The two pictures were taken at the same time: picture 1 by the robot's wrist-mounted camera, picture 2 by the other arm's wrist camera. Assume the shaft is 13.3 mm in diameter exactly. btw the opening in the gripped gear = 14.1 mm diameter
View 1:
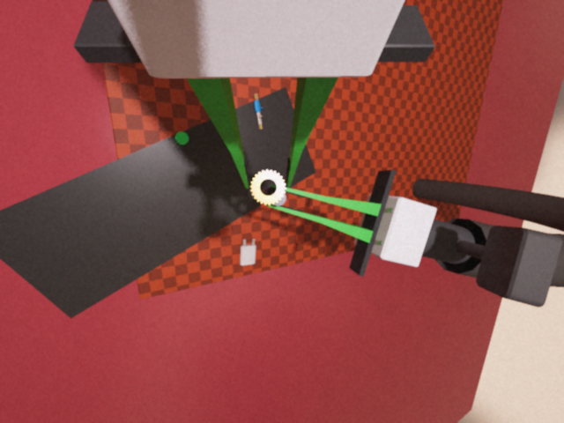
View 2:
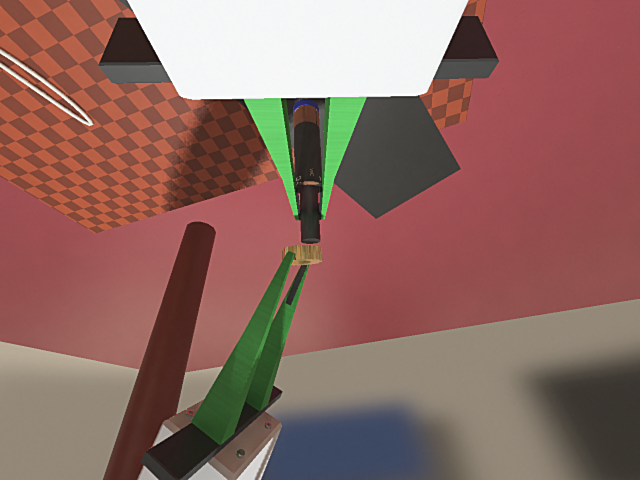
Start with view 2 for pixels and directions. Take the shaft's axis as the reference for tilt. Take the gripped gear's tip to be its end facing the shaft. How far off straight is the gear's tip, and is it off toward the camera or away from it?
3°, toward the camera

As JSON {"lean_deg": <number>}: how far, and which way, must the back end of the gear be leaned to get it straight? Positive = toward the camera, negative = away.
{"lean_deg": 3}

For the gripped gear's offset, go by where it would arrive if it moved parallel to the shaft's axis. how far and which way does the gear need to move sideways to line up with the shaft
6 mm right

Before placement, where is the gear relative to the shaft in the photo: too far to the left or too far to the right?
It's too far to the left.

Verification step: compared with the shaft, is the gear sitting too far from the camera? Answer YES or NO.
YES

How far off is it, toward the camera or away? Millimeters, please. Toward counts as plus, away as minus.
-11 mm
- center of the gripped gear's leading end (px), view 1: (268, 187)
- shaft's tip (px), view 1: (278, 198)
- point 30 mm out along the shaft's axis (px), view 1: (282, 200)
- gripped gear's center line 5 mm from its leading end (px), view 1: (268, 187)
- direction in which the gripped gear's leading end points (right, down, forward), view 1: [-0.06, -0.11, 0.99]
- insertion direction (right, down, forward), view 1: [-0.11, -0.11, 0.99]
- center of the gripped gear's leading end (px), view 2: (301, 249)
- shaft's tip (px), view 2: (310, 241)
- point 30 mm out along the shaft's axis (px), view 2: (312, 285)
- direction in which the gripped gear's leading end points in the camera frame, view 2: [-0.06, -0.97, 0.24]
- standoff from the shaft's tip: 2 mm
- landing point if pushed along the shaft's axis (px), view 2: (301, 245)
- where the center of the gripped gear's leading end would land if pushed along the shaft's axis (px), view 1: (268, 187)

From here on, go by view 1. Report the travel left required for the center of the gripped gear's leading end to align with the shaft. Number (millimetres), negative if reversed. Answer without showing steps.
-9

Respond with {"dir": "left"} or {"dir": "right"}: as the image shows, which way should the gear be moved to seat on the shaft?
{"dir": "right"}
